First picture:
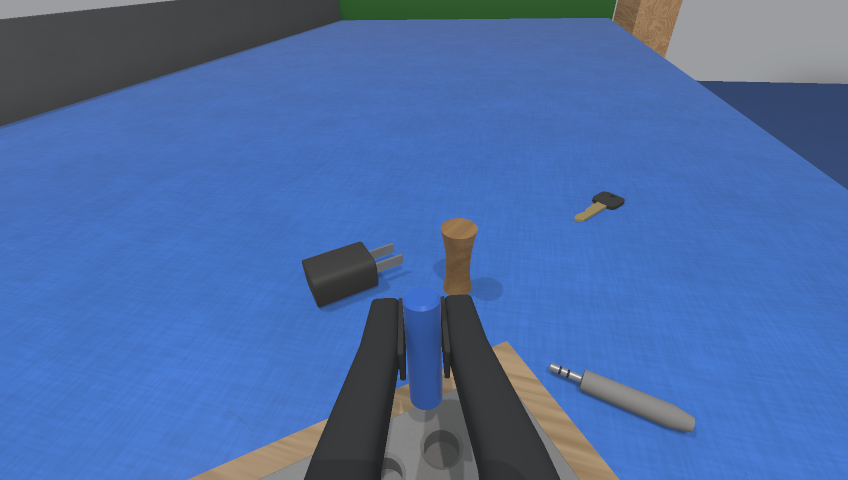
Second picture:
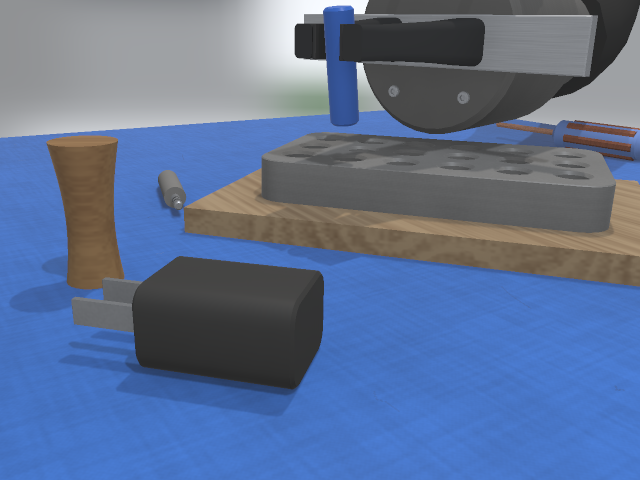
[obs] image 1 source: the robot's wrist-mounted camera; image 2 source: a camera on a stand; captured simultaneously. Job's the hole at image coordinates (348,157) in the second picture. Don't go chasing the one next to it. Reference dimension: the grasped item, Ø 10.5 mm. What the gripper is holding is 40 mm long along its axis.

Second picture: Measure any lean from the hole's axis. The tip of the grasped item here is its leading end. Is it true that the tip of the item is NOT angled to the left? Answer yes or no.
yes

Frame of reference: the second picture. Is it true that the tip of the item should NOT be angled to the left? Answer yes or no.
no

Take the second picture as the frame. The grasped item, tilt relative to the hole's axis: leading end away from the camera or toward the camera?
Away

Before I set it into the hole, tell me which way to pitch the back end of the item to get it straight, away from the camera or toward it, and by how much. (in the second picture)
Away from the camera by 7°

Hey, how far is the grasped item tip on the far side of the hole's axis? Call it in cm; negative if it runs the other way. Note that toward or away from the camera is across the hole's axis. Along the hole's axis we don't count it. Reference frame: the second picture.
-0.93

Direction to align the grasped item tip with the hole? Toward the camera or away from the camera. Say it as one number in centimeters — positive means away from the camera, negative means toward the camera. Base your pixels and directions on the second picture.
0.93

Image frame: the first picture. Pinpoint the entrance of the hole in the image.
[441, 446]

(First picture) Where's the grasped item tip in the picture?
[426, 397]

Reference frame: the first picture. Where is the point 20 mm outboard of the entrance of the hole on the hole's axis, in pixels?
[441, 413]

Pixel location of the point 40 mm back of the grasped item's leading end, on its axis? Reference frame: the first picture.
[421, 296]

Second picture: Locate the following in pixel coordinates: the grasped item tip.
[344, 123]

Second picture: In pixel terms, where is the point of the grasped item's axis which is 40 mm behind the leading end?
[338, 7]

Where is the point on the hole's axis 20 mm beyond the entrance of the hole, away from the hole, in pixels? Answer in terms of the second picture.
[350, 104]

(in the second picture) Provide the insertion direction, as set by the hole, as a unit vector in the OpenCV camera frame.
[-0.02, 0.95, 0.31]

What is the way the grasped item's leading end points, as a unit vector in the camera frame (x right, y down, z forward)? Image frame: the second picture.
[0.07, 0.91, 0.41]

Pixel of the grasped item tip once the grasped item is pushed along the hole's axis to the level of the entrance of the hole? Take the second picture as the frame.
[343, 162]

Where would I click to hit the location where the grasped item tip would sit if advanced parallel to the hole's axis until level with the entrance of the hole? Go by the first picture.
[427, 421]
